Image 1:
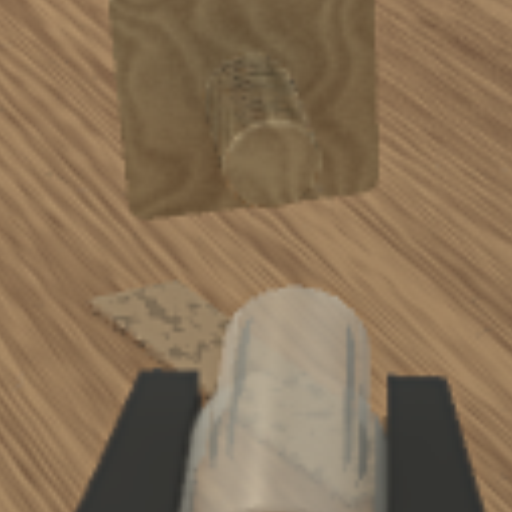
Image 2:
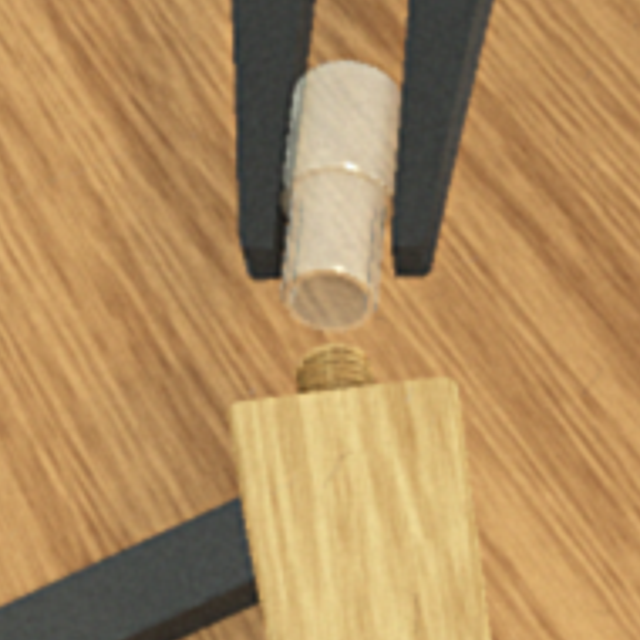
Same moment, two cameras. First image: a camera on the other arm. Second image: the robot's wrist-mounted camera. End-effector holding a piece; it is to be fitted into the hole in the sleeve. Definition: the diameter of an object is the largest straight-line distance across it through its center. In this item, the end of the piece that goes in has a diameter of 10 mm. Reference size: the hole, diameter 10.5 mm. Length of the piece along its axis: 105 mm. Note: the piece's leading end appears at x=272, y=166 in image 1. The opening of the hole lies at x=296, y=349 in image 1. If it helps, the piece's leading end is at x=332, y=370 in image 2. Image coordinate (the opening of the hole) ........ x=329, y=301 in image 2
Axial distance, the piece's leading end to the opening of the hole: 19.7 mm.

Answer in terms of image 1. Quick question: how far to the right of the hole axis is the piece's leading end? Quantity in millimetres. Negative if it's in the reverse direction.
-3.8

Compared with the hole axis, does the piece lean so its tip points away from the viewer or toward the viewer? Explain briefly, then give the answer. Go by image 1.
Tip at x=272, y=166
30 mm back along its center line: x=230, y=39
If it were straight, that would be at x=285, y=53
The difference has a component of 10.9 px toward the viewer
At about 8.48 px/mm, that's 10.9 / 8.48 = 1.3 mm
Its back end leans asin(1.3 / 30) = 2° that way, so its tip points away from the viewer
Final answer: Away

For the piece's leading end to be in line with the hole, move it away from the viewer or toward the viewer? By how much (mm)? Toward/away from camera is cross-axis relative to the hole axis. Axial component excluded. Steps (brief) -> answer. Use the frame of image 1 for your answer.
Image 1: tip at x=272, y=166, hole at x=296, y=349
Image 2: tip at x=332, y=370, hole at x=329, y=301
Let g be the gap along the axis, d the offset away from image 1's camera, and s the offset to the right in image 1
s ≈ -3.8 mm
In image 1 it looks 17.6 mm out along the axis: 0.5 g - 0.87 d - 0.02 s = 17.6
In image 2 it looks 8.4 mm out along the axis: 0.75 g + 0.64 d + 0.18 s = 8.4
Solving: g = 19.7 mm, d = -8.8 mm
Final answer: 8.8 mm away

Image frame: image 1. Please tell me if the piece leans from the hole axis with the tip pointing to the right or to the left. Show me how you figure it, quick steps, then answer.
Tip at x=272, y=166
30 mm back along its center line: x=230, y=39
If it were straight, that would be at x=285, y=53
The difference has a component of 56.2 px to the left
At about 9.14 px/mm, that's 56.2 / 9.14 = 6.1 mm
Its back end leans asin(6.1 / 30) = 12° that way, so its tip points to the right
Final answer: Right
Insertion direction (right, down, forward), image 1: [-0.04, 0.45, -0.89]
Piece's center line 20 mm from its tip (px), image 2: x=352, y=490
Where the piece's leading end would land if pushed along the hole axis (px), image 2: x=344, y=252
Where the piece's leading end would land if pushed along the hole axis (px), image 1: x=262, y=258

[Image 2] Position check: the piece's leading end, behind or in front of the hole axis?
In front

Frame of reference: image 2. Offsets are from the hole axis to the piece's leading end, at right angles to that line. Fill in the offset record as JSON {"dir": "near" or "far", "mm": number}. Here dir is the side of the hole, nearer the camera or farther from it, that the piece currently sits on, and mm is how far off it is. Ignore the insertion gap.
{"dir": "near", "mm": 9.6}
